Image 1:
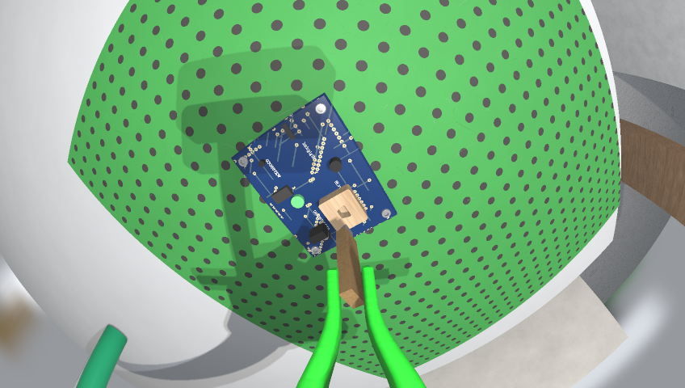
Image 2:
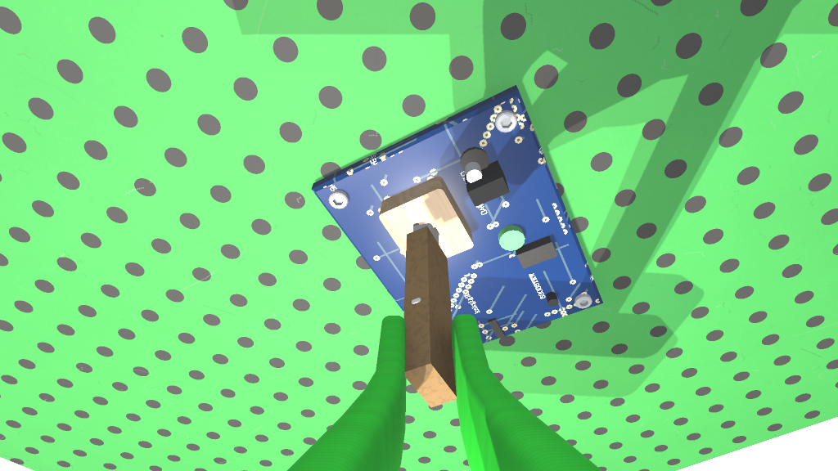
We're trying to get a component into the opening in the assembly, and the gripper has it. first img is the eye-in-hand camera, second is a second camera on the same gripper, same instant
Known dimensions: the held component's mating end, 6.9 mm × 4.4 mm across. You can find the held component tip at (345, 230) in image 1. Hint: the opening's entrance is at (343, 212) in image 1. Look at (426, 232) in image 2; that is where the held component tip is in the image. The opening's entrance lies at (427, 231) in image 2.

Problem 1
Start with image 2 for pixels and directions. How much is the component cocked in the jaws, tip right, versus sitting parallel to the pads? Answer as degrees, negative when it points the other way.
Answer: 1
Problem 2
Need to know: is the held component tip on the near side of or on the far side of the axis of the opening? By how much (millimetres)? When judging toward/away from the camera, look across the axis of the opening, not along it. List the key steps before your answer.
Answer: Image 2: tip at (426, 232), opening at (427, 231)
Image 1: tip at (345, 230), opening at (343, 212)
Let g be the gap along the axis, d the offset away from image 2's camera, and s the offset to the right in image 2
s ≈ -0.1 mm
In image 2 it looks 0.3 mm out along the axis: 0.58 g + 0.82 d = 0.3
In image 1 it looks 9.0 mm out along the axis: 0.51 g - 0.86 d + 0.01 s = 9.0
Solving: g = 8.3 mm, d = -5.5 mm
Answer: 5.5 mm to the near side
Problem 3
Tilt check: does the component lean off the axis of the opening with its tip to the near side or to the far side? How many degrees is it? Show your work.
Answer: If it were straight, the component would be seen about 35° from end-on
It's seen about 35° from end-on
Its back end leans 35 - 35 = 0°
Answer: 0°
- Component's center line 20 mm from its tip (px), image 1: (348, 255)
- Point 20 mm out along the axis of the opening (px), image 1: (345, 234)
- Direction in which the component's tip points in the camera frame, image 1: [-0.04, -0.44, 0.90]
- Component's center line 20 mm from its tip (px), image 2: (428, 287)
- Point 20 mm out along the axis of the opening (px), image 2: (428, 281)
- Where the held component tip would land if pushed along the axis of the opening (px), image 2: (426, 214)
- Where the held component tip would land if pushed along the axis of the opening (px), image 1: (344, 221)
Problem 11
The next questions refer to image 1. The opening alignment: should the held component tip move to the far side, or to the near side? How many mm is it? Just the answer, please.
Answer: 5.6 mm to the near side
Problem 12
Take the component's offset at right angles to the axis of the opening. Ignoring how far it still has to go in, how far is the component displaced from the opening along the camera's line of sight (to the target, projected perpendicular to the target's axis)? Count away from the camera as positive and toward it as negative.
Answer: +5.6 mm
